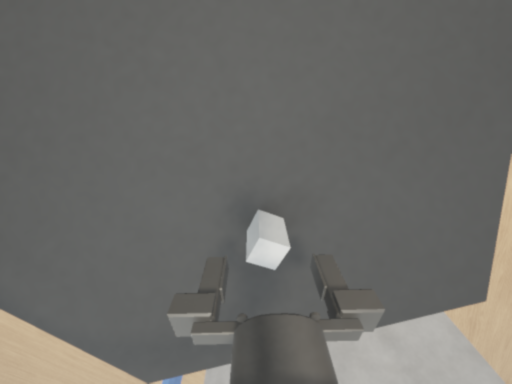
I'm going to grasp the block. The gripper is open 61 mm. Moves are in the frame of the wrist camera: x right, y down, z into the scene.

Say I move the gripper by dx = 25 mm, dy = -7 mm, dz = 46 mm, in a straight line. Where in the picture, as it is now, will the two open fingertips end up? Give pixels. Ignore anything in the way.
(260, 237) and (323, 235)

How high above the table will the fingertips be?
31 mm

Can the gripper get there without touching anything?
No.

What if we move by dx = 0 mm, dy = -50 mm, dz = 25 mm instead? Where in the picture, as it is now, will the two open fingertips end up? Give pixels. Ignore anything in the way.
(232, 193) and (302, 192)

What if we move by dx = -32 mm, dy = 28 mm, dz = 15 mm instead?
(191, 290) and (267, 288)

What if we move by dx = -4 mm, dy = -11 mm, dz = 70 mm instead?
(234, 228) and (289, 227)

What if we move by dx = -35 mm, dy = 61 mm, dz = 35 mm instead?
(195, 314) and (261, 313)

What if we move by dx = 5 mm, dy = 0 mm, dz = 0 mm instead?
(234, 262) and (317, 260)

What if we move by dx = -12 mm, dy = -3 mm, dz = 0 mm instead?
(211, 257) and (294, 255)

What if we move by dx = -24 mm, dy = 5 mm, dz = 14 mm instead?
(200, 261) and (276, 260)
